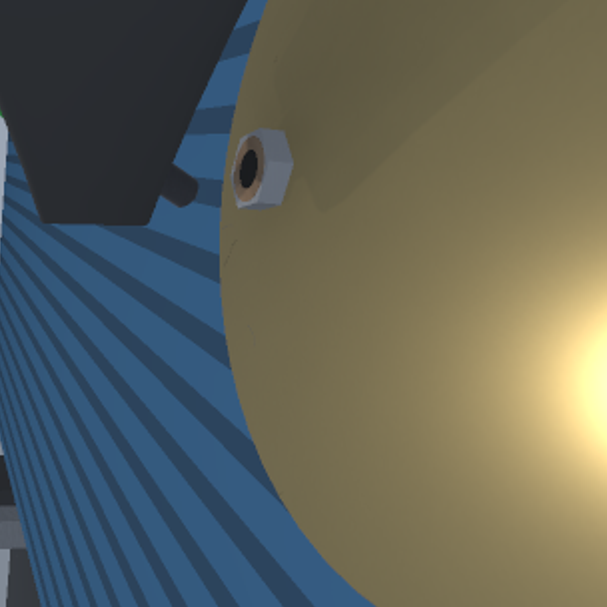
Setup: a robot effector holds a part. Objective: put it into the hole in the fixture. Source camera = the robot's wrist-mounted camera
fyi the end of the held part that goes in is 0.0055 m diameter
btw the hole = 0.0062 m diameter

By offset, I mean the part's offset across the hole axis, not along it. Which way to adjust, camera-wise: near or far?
Near.
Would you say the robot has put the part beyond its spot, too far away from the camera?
Yes
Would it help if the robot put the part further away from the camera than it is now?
No
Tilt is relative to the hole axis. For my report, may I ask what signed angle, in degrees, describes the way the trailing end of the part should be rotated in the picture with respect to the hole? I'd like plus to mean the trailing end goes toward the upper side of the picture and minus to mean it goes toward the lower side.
-23.3°
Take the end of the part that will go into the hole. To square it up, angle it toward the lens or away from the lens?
Toward the lens
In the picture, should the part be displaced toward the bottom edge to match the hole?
No
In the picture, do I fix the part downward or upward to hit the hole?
Fix it upward in the picture.
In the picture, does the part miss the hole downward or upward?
It misses downward in the picture.
